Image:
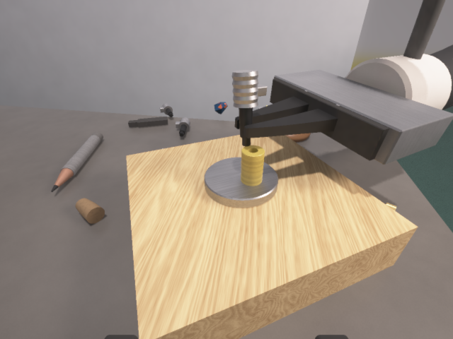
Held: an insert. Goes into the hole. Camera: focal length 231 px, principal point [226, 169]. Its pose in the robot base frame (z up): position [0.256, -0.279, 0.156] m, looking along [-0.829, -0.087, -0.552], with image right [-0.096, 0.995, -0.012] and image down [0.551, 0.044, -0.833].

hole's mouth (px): [253, 150]
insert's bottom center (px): [246, 144]
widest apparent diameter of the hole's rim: 10 px
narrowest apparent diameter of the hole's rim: 5 px
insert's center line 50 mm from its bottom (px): [245, 72]
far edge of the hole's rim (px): [253, 147]
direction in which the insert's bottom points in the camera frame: [0.06, 0.88, 0.47]
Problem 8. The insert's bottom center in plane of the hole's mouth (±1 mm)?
yes
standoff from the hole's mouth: 0 mm
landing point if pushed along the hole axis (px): [246, 145]
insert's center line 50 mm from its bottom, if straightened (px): [249, 73]
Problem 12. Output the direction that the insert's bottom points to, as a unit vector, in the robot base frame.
[0.09, 0.05, -0.99]
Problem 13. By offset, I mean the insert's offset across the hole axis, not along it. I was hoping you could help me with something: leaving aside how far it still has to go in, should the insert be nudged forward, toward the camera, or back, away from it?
forward
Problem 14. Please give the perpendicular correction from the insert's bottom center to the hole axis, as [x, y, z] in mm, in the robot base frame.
[7.1, 5.0, 0.0]
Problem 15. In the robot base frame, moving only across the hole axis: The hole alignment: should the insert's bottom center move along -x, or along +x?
+x
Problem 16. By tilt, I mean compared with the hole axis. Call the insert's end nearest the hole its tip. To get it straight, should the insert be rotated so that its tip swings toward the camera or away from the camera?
Away from the camera
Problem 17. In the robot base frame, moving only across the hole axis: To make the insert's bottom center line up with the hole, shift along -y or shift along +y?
+y
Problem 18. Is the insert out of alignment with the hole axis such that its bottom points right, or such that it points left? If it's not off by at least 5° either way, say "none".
none
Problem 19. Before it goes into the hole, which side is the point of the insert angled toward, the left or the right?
It's angled toward the right.
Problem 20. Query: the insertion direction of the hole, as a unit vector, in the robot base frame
[0.00, 0.00, -1.00]
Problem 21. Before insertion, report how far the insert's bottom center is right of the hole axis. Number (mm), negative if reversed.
-5
